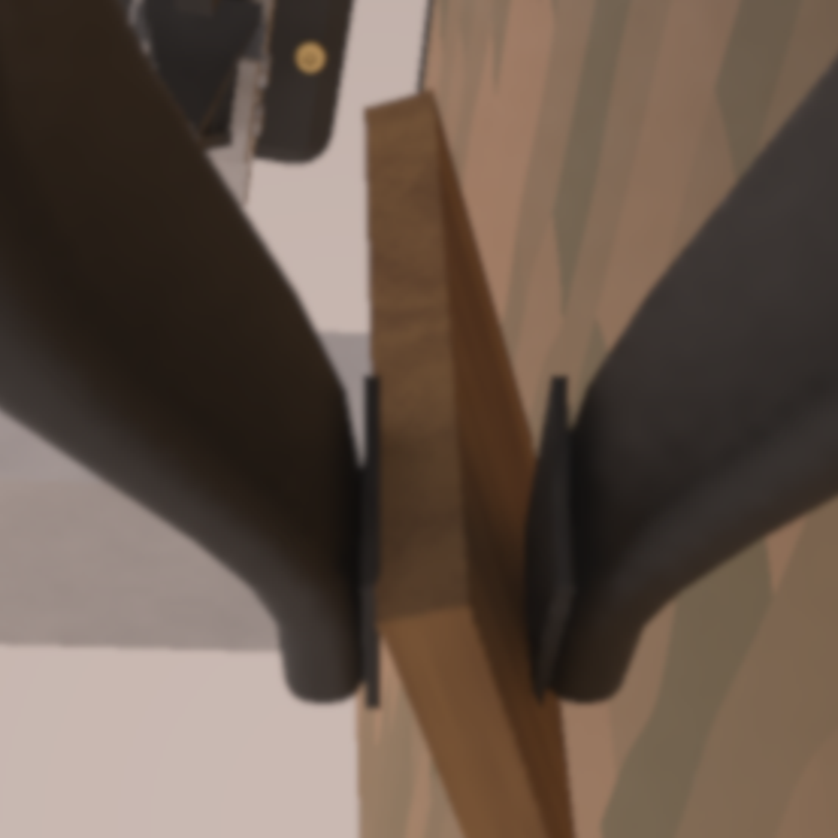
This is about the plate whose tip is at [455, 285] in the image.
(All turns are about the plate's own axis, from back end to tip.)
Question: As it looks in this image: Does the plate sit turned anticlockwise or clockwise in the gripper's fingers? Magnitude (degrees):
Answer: 16° anticlockwise
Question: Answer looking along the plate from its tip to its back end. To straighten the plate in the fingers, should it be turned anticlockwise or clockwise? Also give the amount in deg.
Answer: 16° anticlockwise
